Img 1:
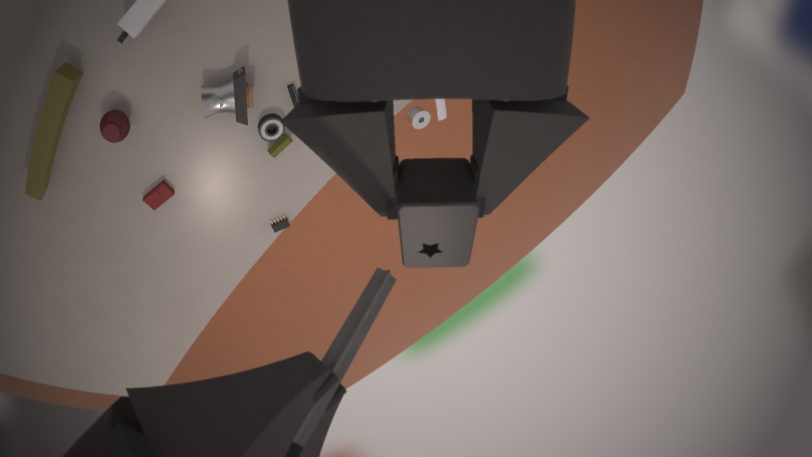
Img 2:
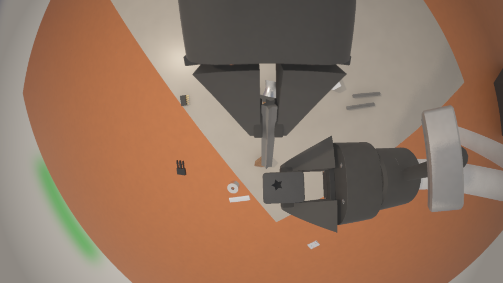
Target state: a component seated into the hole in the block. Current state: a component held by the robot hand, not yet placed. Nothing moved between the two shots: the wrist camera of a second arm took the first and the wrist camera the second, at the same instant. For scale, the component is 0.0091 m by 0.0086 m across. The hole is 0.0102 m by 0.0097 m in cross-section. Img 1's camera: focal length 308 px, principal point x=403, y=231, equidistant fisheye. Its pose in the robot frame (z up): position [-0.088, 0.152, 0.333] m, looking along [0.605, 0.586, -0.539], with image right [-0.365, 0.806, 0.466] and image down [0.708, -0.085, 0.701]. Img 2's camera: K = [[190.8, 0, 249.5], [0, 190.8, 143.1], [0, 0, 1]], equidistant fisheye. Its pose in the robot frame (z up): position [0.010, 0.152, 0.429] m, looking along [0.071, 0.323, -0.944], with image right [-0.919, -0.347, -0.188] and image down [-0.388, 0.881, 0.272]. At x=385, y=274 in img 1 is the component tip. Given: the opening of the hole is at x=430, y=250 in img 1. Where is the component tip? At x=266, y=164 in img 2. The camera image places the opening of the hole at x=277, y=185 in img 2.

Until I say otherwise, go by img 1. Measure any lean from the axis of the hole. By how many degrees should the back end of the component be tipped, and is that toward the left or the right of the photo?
21.5°, toward the right.
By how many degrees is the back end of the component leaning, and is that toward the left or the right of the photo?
21.5°, toward the left.
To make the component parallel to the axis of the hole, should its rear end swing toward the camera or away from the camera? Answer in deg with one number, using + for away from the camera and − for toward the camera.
4.3
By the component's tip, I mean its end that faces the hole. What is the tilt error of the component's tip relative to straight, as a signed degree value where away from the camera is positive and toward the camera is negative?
+4.3°
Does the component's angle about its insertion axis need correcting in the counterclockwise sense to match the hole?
No.
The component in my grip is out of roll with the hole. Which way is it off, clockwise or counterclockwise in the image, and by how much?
Counterclockwise, by 8.3°.
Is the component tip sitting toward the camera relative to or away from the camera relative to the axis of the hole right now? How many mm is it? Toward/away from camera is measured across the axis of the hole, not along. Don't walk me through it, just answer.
away, 9.3 mm
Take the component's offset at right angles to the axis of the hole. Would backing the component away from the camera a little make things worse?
Yes
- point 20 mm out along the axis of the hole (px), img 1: x=432, y=295
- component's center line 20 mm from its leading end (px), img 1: x=363, y=314
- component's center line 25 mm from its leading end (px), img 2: x=267, y=149
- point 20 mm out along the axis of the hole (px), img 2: x=277, y=184
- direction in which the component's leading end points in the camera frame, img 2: [0.05, 0.57, 0.82]
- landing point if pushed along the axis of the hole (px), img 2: x=267, y=165
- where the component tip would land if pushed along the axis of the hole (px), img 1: x=386, y=263
